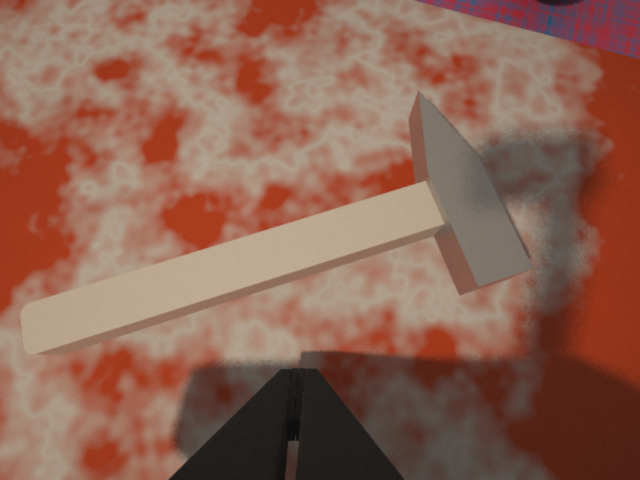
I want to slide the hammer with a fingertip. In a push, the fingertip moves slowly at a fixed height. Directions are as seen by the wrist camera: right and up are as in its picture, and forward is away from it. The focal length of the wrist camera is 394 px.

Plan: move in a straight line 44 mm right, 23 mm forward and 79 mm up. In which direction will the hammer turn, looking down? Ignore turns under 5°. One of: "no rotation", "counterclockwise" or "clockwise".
clockwise

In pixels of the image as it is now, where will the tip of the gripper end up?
(410, 162)

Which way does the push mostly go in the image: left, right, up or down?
up
